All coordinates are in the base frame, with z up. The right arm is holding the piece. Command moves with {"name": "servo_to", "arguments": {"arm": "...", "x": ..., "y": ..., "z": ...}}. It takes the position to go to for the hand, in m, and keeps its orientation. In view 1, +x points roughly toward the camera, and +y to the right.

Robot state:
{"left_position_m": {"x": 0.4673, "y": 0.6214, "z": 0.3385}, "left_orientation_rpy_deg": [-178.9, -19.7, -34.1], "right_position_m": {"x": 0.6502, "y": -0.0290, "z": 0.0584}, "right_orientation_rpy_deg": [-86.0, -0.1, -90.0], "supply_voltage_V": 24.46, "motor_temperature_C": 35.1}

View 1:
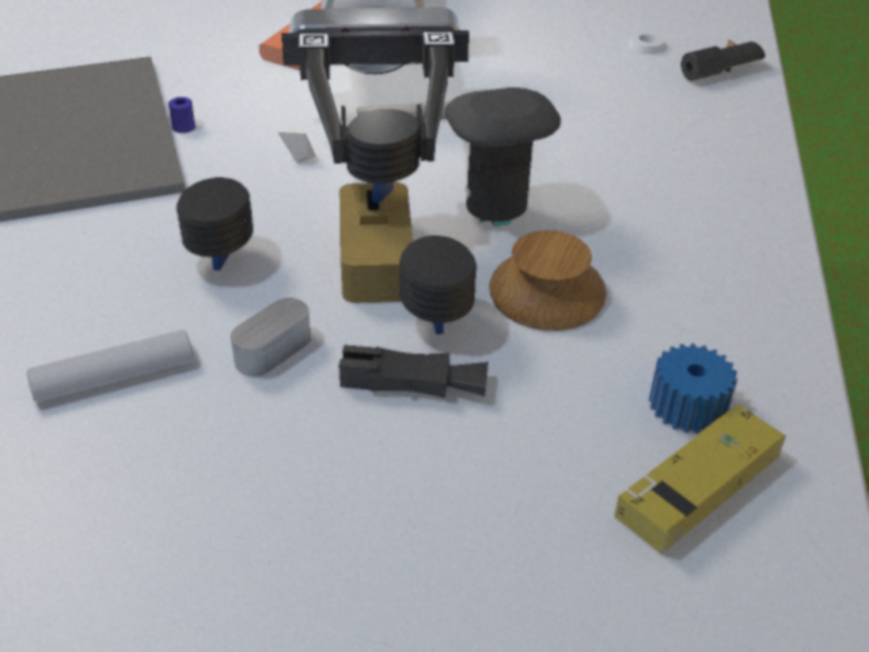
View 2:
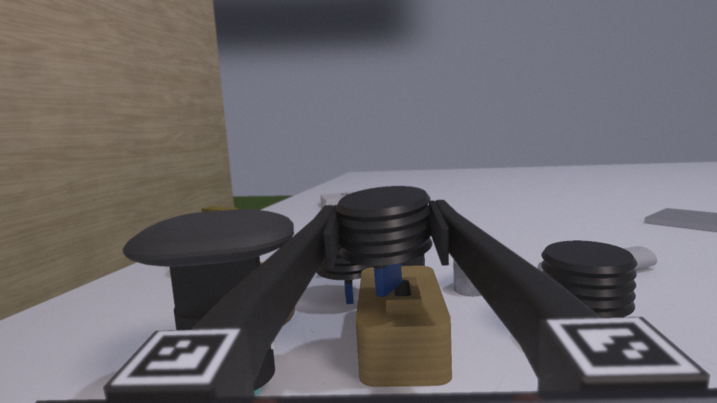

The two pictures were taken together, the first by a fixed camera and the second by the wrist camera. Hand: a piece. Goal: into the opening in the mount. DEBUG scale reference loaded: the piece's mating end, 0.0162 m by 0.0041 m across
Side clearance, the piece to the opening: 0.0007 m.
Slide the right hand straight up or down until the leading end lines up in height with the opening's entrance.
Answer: {"name": "servo_to", "arguments": {"arm": "right", "x": 0.6502, "y": -0.0290, "z": 0.0577}}

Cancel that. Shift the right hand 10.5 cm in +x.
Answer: {"name": "servo_to", "arguments": {"arm": "right", "x": 0.7552, "y": -0.0290, "z": 0.0584}}

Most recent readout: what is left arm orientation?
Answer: [-178.9, -19.7, -34.1]
